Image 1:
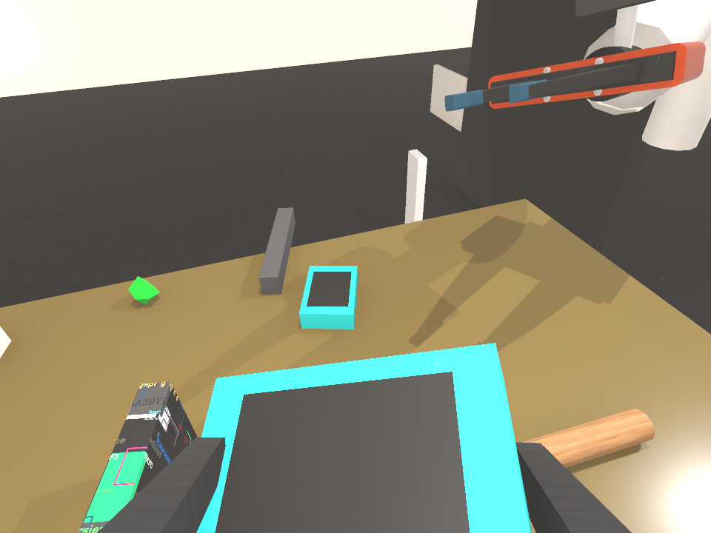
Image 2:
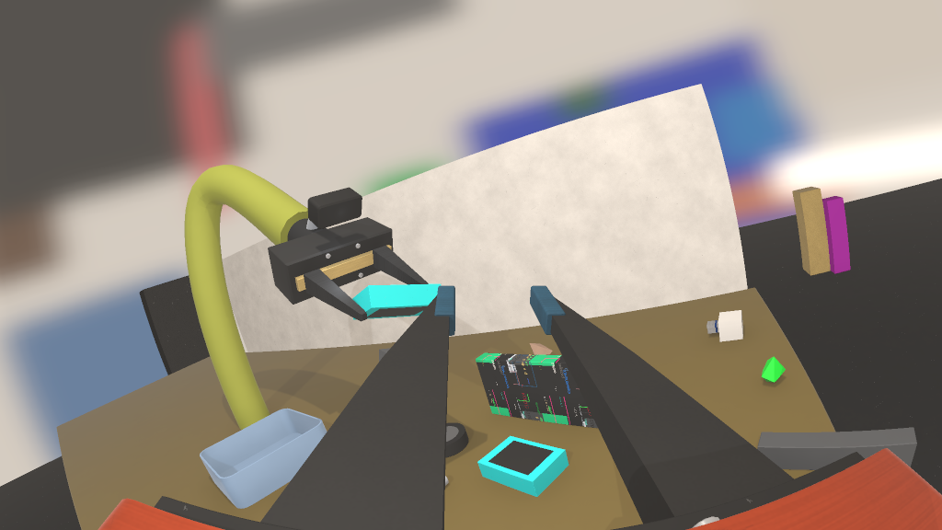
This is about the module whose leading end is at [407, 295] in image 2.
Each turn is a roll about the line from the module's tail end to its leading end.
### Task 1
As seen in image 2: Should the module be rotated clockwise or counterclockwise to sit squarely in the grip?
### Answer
counterclockwise
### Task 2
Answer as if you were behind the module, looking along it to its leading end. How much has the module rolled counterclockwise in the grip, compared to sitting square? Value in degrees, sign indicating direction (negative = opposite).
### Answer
19.3
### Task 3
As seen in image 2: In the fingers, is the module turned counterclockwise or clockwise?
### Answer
clockwise
